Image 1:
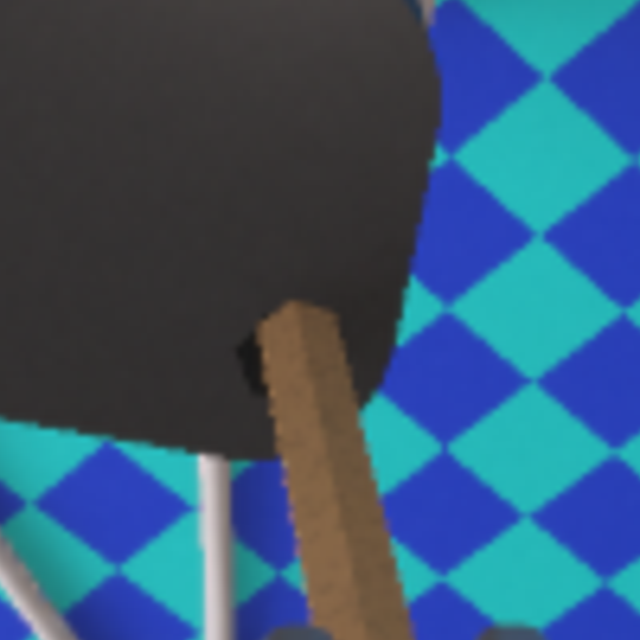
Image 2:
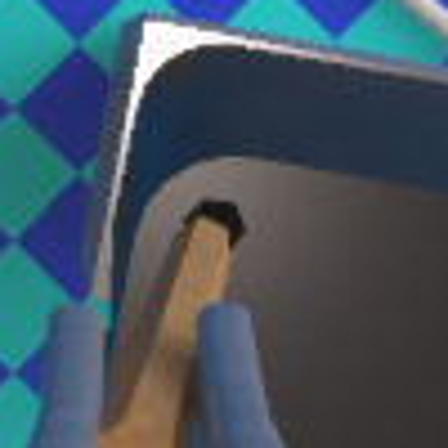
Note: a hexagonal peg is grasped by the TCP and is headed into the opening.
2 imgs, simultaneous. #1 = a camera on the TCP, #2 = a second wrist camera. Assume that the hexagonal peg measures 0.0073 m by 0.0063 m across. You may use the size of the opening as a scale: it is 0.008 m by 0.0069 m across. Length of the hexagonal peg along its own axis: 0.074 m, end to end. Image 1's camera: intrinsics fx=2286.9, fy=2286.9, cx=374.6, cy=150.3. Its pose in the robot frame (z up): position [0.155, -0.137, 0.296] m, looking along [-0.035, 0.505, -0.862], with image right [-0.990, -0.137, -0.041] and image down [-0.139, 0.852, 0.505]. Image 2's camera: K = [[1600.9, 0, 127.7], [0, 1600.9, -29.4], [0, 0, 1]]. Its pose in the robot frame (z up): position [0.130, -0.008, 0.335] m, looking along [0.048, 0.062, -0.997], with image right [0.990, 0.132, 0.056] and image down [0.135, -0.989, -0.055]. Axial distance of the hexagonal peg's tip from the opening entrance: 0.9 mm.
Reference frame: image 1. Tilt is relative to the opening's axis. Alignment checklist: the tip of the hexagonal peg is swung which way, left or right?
left

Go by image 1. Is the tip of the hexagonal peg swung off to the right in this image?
No.

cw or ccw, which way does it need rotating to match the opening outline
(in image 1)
ccw

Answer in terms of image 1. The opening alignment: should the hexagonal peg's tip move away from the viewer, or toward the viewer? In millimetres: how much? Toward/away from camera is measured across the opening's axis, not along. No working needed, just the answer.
Away, 2.2 mm

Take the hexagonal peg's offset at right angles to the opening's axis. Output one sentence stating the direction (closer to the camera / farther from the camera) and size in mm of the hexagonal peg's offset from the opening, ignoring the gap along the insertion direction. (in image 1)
The hexagonal peg is 2.2 mm closer to the camera.

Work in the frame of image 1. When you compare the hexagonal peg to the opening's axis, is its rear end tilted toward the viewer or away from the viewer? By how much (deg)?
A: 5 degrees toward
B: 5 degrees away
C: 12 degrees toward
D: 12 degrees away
D

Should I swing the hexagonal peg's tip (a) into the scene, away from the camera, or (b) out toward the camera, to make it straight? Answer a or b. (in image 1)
a
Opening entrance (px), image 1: (282, 358)
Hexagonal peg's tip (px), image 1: (298, 337)
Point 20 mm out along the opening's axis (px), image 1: (277, 438)
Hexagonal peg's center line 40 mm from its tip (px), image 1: (361, 627)
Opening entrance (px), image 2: (214, 226)
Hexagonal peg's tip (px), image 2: (202, 245)
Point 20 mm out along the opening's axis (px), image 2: (223, 303)
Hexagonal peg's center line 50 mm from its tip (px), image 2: (163, 368)
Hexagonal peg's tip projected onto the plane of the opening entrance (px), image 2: (202, 242)
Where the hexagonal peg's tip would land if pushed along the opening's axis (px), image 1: (299, 334)

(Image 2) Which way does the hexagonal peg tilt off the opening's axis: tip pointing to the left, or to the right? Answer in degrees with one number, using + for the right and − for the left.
5
